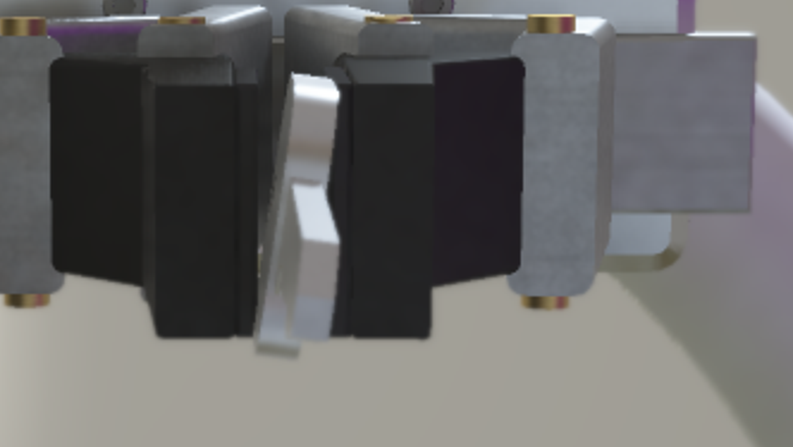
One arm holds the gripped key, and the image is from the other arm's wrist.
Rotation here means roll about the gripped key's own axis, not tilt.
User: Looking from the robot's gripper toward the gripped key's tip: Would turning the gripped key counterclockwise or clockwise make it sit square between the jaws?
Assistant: Clockwise

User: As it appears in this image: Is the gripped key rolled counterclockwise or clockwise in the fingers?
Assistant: Clockwise

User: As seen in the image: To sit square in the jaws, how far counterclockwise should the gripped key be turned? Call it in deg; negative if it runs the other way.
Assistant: 8
